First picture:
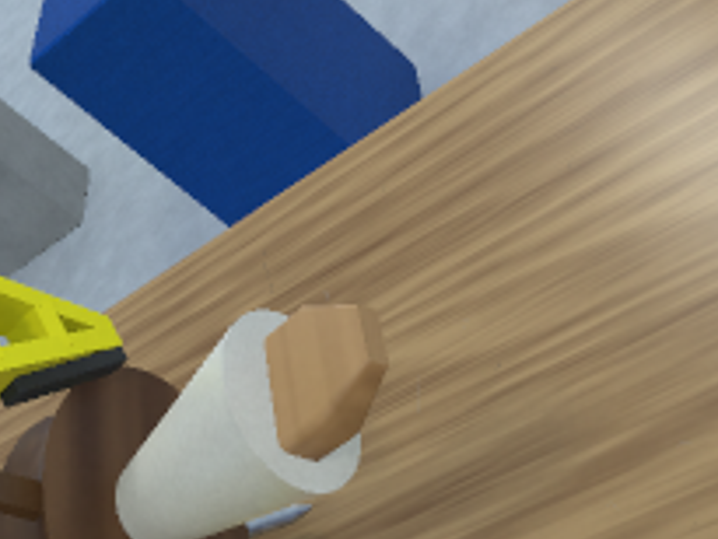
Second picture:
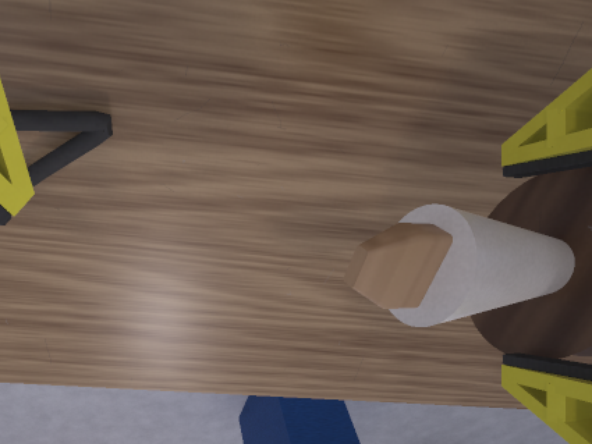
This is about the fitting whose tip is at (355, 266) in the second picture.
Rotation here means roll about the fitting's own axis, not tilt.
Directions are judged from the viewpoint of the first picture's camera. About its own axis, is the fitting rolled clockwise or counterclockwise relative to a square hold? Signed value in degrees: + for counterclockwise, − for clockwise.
-31

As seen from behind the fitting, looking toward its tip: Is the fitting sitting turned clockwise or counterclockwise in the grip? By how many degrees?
Counterclockwise, 31 degrees

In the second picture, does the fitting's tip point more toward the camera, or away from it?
Toward

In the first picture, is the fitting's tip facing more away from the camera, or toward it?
Toward
